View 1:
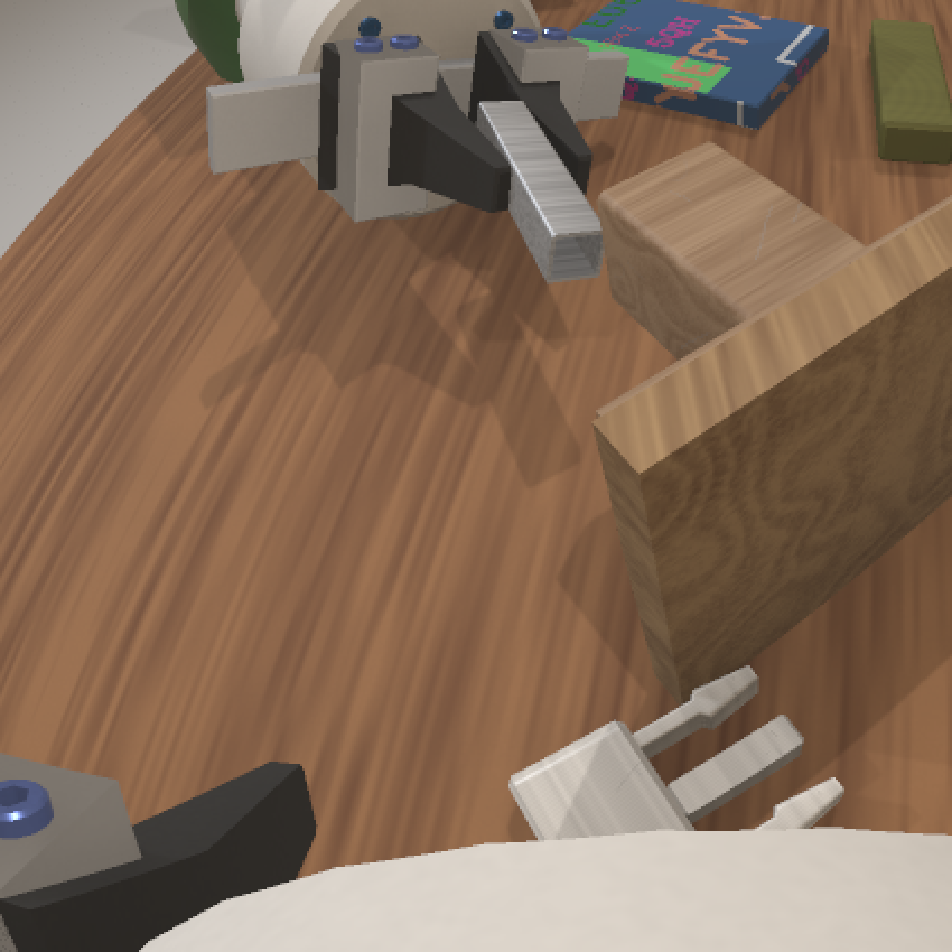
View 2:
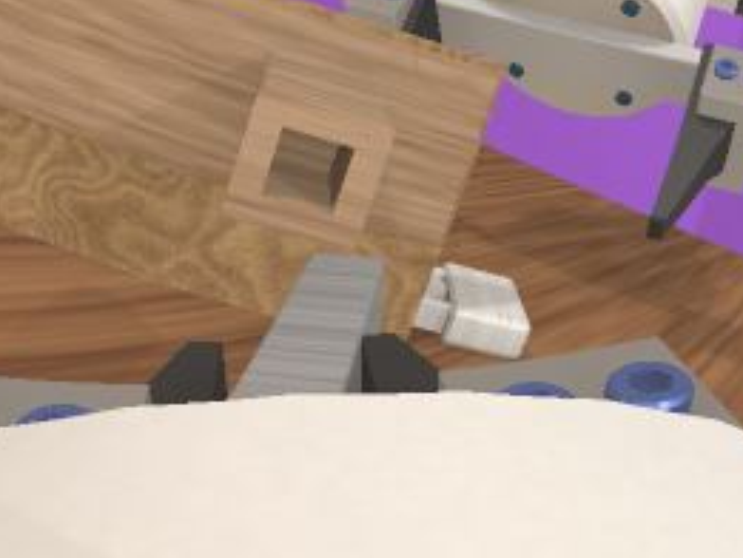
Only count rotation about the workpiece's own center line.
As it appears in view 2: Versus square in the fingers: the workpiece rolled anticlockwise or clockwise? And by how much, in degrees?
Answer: clockwise, 4 deg

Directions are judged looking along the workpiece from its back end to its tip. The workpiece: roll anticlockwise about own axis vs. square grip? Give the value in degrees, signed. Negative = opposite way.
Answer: -4

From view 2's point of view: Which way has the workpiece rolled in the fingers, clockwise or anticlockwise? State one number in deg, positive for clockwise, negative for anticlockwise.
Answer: 4
